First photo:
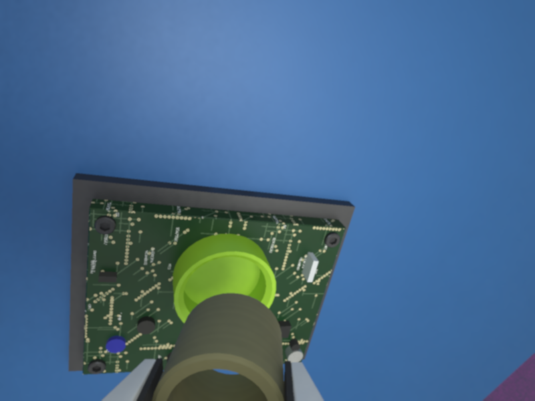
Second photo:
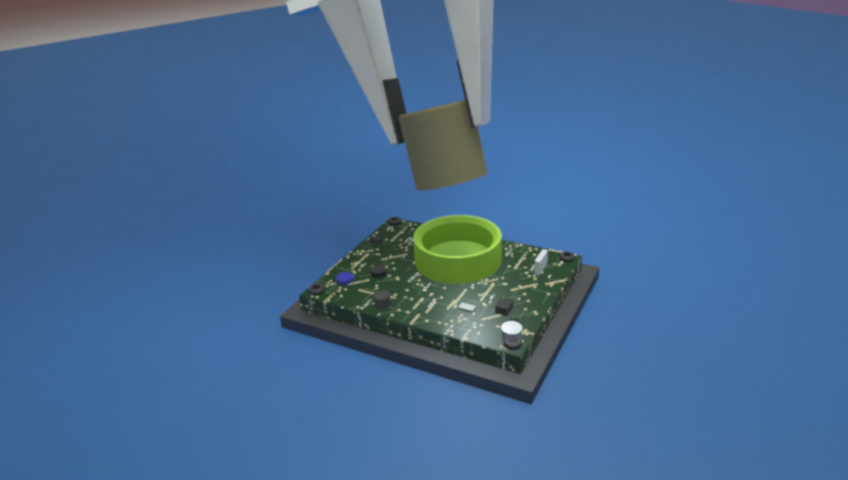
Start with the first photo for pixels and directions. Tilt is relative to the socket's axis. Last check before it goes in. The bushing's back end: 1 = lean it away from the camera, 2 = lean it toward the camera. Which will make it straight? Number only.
1
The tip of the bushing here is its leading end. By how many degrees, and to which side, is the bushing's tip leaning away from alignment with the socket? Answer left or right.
12.8 degrees, right
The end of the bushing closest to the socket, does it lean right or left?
It leans right.
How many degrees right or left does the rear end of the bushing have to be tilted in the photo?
12.8° right.
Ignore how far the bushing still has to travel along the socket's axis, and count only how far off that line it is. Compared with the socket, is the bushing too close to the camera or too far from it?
Too close
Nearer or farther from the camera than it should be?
nearer
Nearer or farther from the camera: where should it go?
farther
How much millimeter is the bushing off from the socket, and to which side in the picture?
2 mm to the left
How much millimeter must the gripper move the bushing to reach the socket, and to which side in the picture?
2 mm to the right
